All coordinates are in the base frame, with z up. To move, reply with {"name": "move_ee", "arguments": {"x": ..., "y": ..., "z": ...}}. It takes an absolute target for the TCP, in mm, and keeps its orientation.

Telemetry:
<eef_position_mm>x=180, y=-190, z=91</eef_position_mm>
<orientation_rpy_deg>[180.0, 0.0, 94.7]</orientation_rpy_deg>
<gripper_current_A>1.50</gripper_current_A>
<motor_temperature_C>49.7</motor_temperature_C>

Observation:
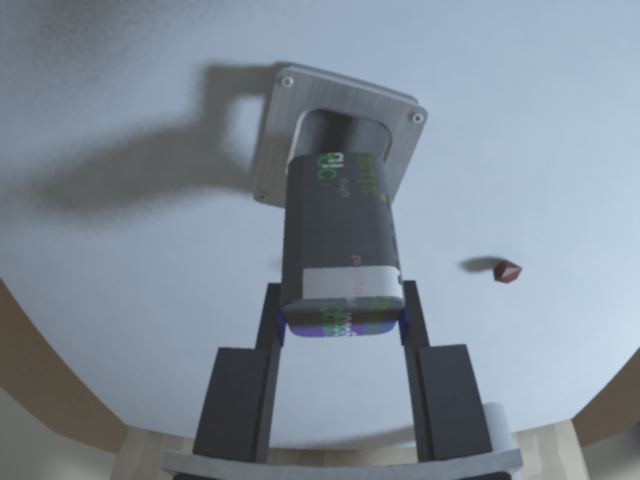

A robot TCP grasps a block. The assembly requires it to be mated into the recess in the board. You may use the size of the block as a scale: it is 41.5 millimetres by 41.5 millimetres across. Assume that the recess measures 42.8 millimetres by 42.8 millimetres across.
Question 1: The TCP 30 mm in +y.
{"name": "move_ee", "arguments": {"x": 180, "y": -160, "z": 91}}
